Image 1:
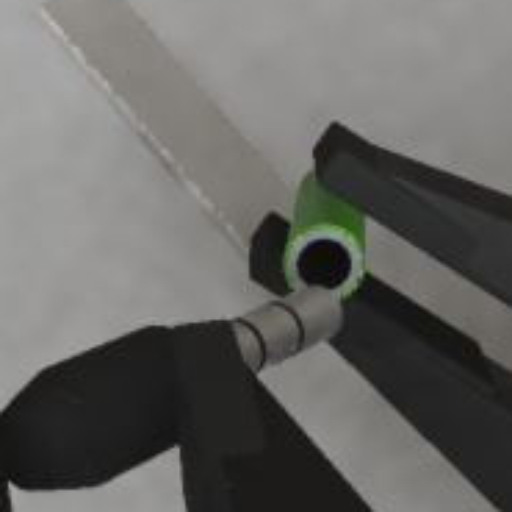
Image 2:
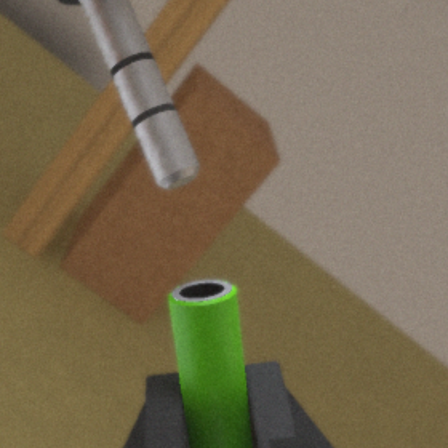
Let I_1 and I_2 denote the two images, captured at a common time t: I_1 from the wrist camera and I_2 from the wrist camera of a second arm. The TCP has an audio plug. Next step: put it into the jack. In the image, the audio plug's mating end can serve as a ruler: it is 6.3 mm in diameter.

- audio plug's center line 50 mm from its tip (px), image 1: [33, 444]
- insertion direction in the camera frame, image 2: [0.12, 0.90, 0.41]
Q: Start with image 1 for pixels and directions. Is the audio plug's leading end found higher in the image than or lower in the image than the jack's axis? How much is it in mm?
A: lower, 1 mm
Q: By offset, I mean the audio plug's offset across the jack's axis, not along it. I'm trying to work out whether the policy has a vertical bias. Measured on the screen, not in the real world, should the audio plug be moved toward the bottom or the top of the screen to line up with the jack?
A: Top
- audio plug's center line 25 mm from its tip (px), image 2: [110, 14]
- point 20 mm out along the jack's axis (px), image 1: [319, 309]
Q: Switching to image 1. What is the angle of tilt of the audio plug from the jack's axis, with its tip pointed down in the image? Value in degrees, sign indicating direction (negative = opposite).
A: -1.9
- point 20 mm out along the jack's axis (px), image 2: [184, 152]
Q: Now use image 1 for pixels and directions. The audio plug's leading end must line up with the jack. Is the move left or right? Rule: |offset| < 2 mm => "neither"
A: neither
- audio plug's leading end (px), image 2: [181, 182]
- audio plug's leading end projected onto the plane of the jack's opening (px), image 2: [195, 293]
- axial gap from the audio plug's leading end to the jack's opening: 16 mm
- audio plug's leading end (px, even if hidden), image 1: [321, 310]
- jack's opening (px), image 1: [324, 264]
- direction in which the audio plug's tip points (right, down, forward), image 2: [0.39, 0.92, 0.00]
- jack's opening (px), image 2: [201, 290]
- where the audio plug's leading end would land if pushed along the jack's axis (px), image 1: [325, 274]
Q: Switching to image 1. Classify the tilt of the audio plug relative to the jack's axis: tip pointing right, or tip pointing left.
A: right
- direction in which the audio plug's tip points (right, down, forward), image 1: [0.67, -0.26, 0.69]
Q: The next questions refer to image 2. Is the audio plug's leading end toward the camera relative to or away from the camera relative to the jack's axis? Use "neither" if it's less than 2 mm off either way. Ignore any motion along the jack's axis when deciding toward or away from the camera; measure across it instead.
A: neither
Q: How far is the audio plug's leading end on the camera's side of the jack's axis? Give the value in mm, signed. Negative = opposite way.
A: 1
